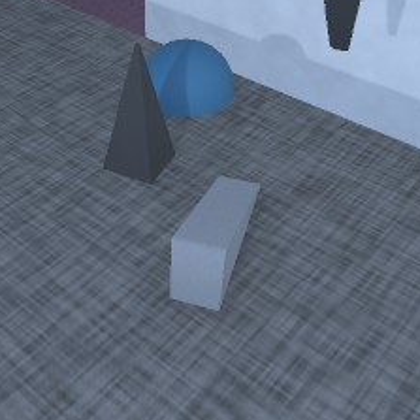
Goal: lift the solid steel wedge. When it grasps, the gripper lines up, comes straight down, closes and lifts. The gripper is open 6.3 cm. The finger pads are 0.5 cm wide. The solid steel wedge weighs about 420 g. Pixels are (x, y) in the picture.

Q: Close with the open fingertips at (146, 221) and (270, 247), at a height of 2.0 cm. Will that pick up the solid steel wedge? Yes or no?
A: Yes
